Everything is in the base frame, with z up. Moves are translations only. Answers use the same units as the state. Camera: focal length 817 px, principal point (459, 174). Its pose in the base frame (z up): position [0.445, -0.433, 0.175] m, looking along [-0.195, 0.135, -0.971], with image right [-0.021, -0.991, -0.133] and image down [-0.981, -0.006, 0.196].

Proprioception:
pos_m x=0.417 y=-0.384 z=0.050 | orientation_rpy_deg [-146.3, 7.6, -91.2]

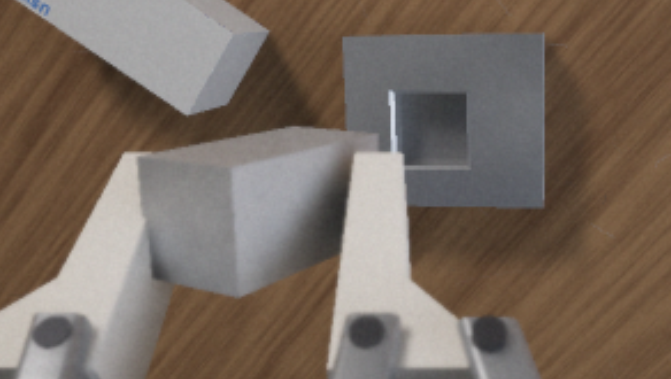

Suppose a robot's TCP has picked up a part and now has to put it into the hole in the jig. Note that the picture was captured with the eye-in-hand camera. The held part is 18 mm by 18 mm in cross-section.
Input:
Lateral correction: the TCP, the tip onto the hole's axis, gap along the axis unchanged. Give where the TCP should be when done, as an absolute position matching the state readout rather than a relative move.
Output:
x=0.417 y=-0.390 z=0.050
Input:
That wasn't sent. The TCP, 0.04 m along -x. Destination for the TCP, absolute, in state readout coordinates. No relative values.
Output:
x=0.377 y=-0.384 z=0.050
